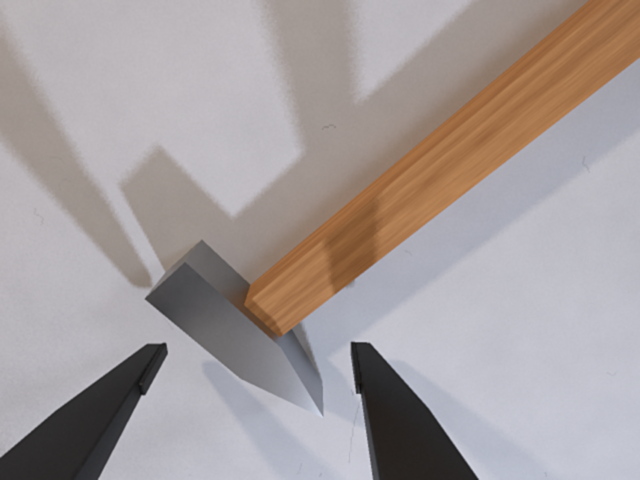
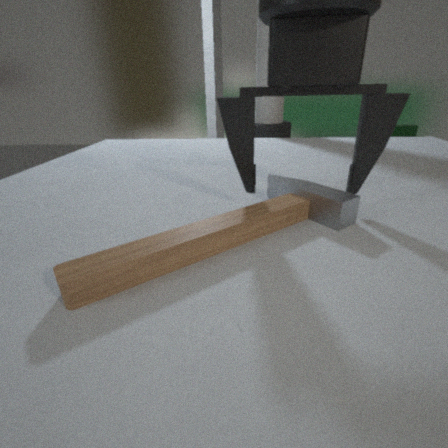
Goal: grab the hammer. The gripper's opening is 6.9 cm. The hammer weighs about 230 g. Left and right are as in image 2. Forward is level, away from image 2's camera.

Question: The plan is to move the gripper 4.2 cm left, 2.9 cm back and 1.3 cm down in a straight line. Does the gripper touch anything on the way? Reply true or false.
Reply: true
